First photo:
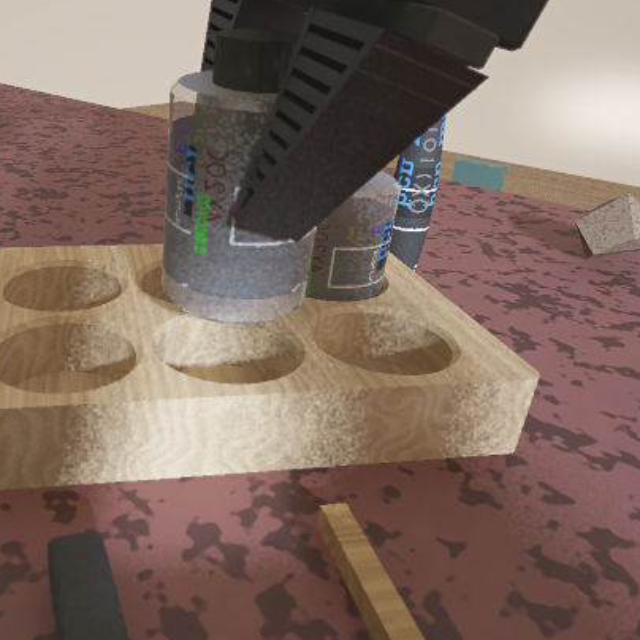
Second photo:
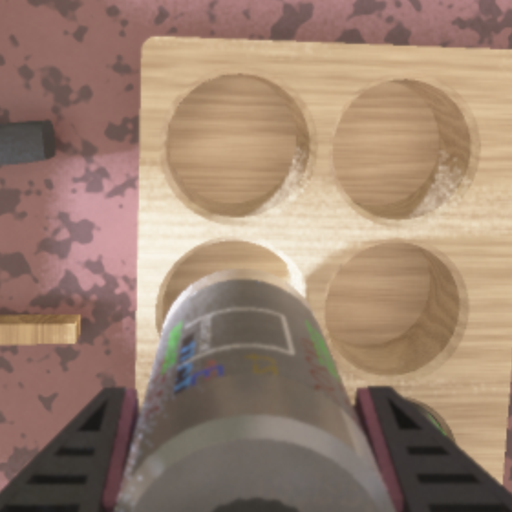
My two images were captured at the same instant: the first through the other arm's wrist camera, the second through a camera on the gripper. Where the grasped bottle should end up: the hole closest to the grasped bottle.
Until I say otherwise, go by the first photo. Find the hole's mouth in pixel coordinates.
(228,343)

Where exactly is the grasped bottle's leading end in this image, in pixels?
(232,291)

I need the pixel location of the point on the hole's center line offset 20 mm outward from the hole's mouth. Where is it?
(232,286)

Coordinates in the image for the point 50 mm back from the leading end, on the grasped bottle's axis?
(249,129)

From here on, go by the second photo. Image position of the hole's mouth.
(233,312)

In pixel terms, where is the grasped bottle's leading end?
(240,342)

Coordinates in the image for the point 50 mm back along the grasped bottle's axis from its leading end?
(251,498)

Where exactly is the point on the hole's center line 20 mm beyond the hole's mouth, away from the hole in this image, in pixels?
(240,346)

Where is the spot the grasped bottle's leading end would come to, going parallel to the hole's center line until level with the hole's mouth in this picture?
(234,312)

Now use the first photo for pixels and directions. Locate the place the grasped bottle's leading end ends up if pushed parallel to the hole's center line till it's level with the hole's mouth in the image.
(227,342)

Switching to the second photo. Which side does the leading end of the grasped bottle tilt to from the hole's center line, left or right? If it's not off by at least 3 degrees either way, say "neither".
right

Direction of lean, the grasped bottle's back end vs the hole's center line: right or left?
left
